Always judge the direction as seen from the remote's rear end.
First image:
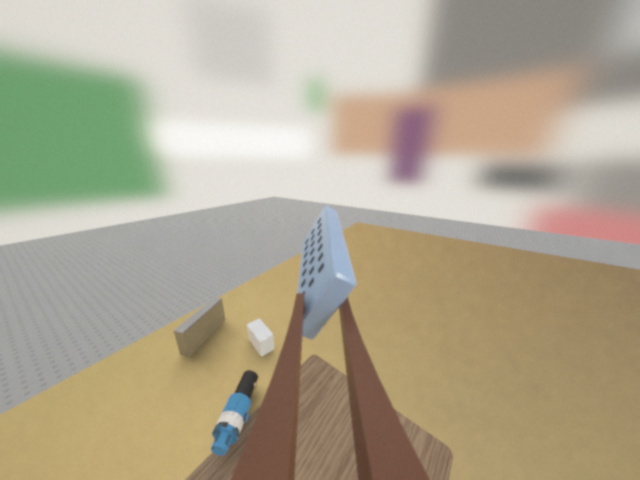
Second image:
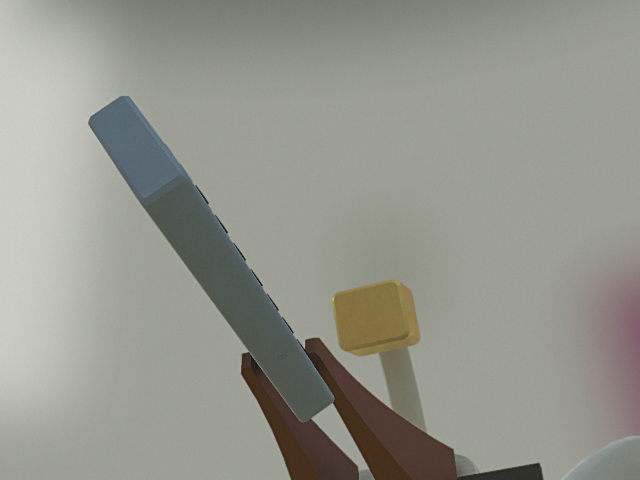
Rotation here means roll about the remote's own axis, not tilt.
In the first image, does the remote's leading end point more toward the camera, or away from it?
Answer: away

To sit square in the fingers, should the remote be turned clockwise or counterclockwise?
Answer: counterclockwise
